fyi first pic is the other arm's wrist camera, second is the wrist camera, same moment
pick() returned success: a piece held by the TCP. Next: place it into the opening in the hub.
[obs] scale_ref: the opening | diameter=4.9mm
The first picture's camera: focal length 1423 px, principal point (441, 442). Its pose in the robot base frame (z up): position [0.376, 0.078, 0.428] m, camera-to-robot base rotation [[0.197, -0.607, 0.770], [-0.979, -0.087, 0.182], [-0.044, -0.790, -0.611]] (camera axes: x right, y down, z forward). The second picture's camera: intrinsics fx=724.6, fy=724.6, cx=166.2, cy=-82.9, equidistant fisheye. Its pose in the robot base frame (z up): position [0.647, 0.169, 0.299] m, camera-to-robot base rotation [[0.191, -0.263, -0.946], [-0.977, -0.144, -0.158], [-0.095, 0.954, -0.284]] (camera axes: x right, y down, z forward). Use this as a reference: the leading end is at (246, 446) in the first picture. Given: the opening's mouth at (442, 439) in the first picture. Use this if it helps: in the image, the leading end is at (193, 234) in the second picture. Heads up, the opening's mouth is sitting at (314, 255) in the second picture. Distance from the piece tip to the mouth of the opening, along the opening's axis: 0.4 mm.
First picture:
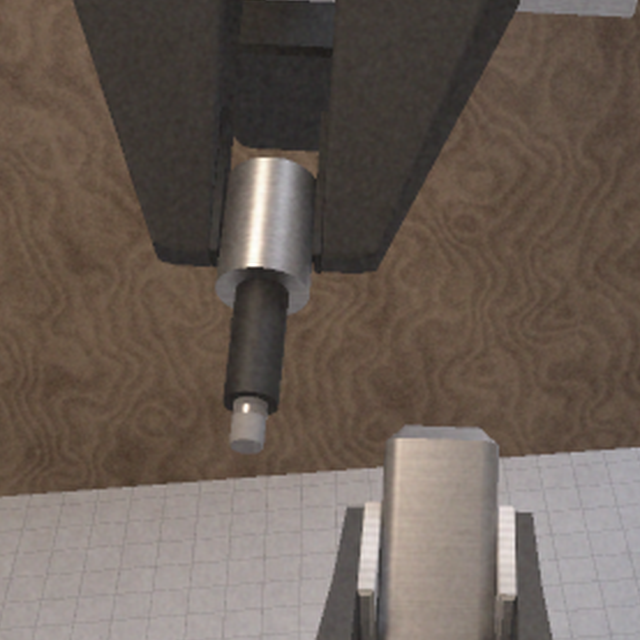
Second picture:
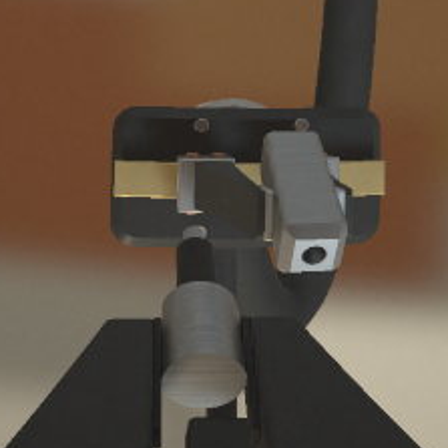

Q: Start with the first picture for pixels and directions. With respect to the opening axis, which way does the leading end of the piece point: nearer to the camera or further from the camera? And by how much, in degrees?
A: 7° nearer
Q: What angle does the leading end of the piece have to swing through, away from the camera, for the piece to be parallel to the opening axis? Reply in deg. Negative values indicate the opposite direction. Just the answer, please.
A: 7
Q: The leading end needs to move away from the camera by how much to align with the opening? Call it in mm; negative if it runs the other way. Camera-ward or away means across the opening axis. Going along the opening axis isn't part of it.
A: -9
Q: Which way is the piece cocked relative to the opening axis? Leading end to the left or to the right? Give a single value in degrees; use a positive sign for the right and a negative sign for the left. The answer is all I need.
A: -1
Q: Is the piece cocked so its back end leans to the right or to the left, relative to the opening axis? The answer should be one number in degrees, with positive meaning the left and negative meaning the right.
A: -1
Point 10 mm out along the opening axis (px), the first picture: (444, 362)
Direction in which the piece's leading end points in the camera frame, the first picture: [-0.03, 0.90, -0.44]
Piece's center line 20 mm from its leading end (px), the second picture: (198, 299)
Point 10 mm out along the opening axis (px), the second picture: (322, 290)
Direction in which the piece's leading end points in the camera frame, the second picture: [-0.01, -0.17, 0.99]
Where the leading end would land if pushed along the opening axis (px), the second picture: (193, 233)
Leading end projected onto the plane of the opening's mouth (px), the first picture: (246, 449)
